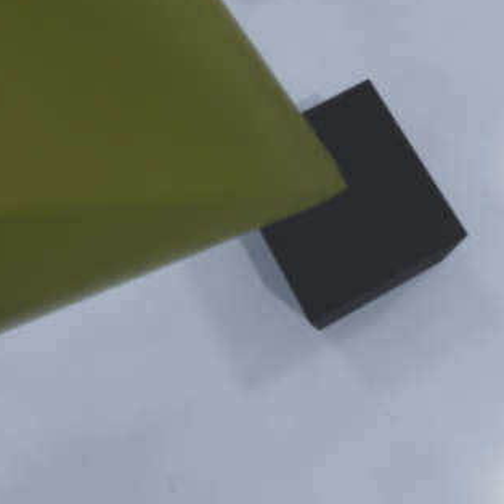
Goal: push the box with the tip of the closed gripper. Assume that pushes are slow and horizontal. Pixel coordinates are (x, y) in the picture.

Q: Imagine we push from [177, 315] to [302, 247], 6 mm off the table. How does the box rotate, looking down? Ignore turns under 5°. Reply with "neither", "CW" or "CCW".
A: neither
